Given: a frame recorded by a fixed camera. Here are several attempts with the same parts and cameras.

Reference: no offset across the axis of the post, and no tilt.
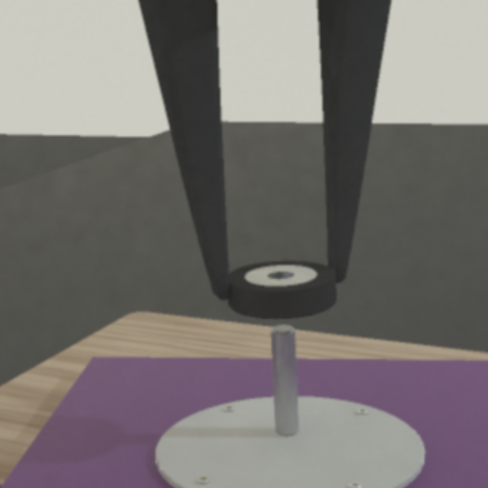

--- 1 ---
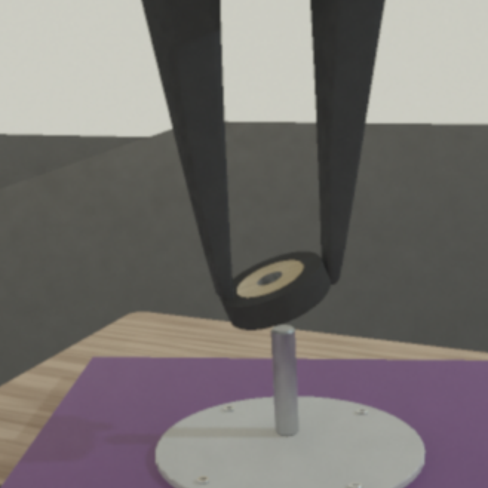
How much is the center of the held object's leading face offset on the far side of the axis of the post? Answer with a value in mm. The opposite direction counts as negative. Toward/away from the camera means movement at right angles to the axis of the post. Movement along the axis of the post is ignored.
1.4
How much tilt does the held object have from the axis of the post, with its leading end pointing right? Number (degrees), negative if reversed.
19.6
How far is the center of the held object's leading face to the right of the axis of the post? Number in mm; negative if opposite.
-0.5
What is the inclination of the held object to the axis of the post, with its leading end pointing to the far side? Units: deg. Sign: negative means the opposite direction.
6.1
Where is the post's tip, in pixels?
(282, 328)

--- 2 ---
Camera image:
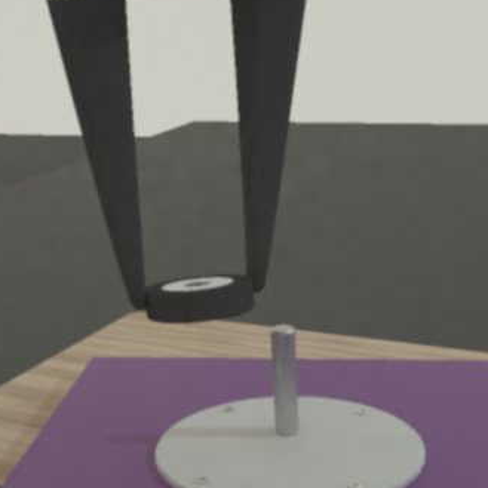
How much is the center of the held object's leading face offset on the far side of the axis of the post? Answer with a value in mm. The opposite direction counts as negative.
-8.9
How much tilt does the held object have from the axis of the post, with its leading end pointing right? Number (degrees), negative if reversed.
3.0
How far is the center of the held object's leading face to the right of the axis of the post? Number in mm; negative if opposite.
-31.3
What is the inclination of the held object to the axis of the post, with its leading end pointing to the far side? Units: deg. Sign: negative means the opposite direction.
-7.8
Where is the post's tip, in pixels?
(282, 328)

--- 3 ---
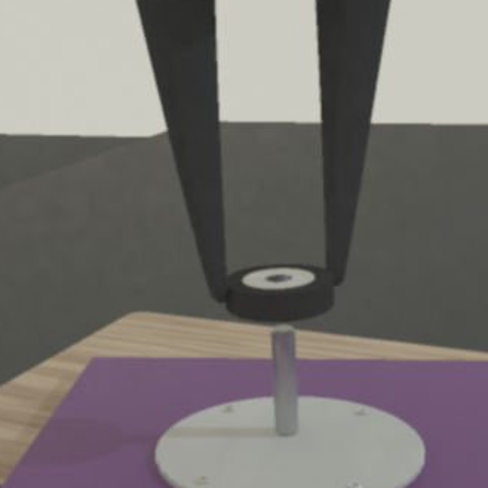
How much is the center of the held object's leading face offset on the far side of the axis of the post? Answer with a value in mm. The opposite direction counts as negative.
-1.1
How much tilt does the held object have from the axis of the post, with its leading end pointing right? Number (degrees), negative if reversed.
0.3
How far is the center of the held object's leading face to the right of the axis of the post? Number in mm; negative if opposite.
-0.9
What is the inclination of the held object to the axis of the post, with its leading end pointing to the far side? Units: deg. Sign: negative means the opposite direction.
-0.3
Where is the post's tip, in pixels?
(282, 328)

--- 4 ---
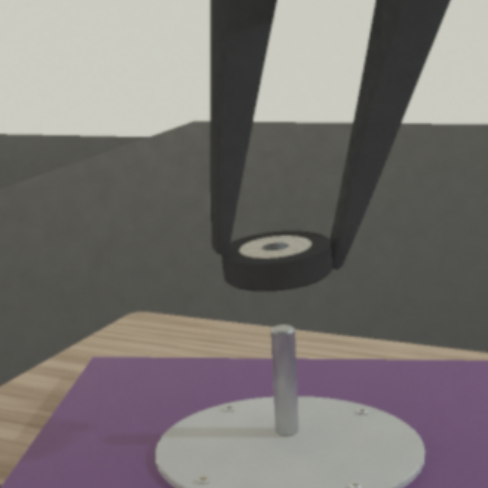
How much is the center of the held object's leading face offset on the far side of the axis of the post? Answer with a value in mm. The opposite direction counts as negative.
1.1
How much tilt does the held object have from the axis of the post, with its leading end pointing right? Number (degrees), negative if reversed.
3.0
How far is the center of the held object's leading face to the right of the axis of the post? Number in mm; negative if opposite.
-1.0
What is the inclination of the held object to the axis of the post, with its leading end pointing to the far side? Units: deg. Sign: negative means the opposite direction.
1.9
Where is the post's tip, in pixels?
(282, 328)

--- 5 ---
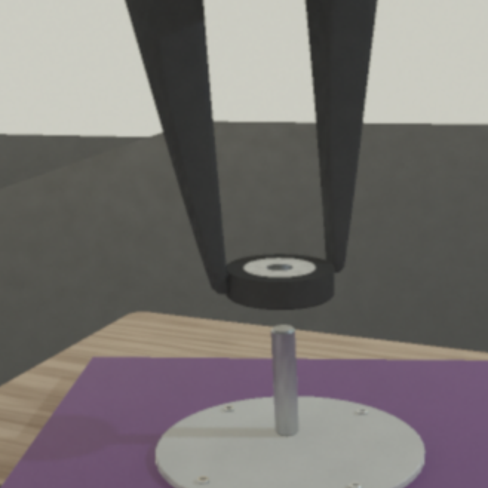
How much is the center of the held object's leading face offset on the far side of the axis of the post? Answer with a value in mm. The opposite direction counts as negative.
1.8
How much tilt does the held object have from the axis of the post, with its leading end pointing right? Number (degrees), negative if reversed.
-2.3
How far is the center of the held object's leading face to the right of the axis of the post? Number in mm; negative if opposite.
-0.8
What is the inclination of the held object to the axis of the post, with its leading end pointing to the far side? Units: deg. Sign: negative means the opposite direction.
-0.9
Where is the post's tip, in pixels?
(282, 328)

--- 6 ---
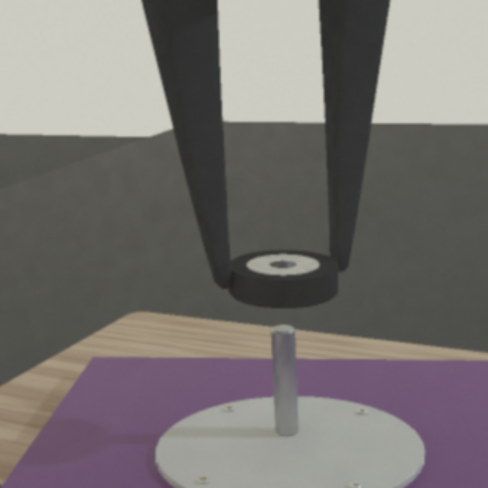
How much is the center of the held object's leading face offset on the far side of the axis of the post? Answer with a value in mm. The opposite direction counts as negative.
-1.4
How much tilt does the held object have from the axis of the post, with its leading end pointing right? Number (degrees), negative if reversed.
-2.2
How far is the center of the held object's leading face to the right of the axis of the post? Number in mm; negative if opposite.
0.6
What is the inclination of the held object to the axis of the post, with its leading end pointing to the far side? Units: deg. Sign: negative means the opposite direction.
0.5
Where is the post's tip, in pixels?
(282, 328)

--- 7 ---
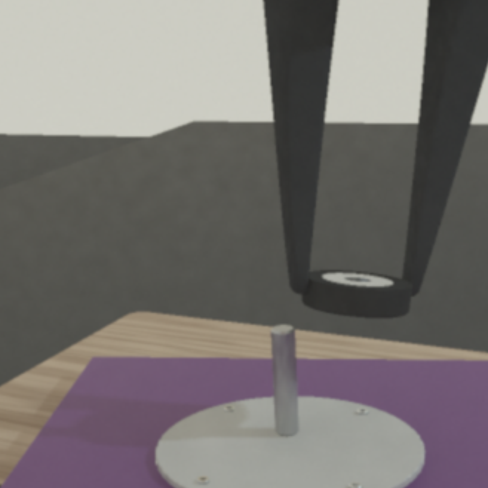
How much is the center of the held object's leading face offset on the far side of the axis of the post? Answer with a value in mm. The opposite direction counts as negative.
12.6
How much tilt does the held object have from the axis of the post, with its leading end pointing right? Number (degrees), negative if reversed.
-7.1
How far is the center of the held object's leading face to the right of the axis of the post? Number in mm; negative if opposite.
27.8
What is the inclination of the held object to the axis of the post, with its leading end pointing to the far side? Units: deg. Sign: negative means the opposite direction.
-7.3
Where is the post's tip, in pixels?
(282, 328)
